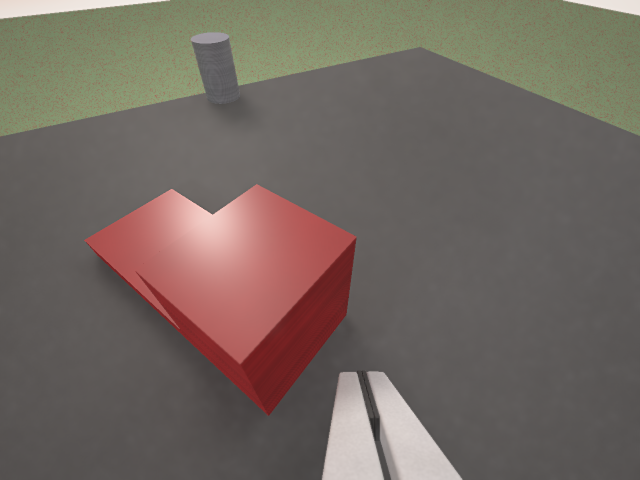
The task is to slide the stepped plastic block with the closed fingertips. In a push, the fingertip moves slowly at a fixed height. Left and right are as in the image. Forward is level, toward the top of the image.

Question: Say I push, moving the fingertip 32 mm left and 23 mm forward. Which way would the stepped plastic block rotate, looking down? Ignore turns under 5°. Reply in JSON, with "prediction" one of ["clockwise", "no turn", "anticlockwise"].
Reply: {"prediction": "no turn"}
